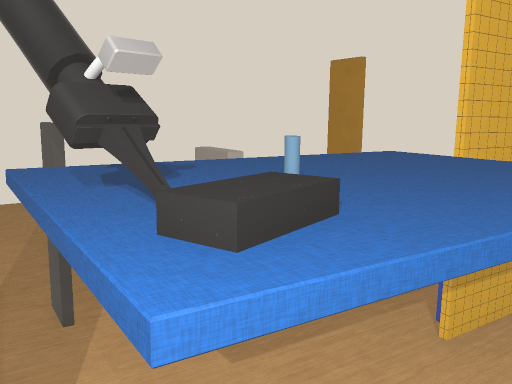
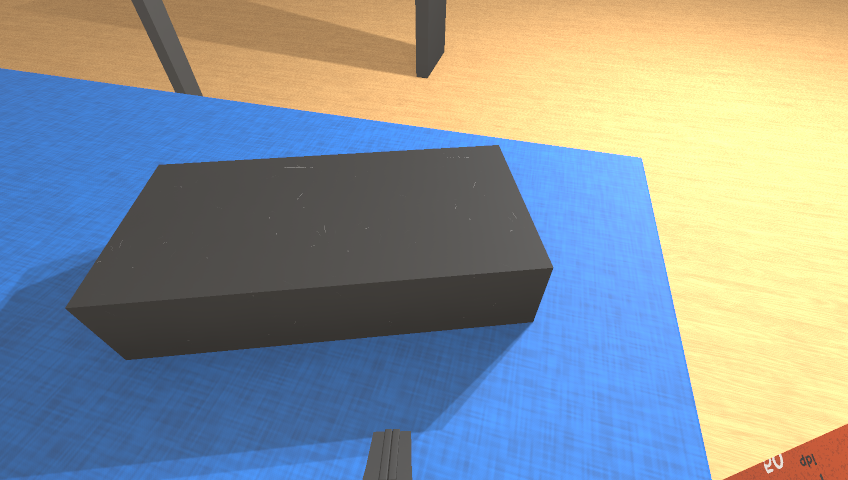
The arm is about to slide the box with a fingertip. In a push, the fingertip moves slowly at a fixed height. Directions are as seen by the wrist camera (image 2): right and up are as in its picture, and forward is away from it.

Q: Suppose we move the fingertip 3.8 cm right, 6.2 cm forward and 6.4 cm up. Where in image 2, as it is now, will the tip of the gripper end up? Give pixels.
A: (477, 255)

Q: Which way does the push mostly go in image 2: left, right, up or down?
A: up

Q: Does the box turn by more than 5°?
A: Yes.

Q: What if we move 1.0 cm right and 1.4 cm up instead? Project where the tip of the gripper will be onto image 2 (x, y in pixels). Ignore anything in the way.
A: (420, 406)

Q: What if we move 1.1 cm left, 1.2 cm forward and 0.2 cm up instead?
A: (367, 423)

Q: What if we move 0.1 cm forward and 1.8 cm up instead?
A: (393, 391)

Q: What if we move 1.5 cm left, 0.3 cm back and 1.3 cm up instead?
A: (349, 412)
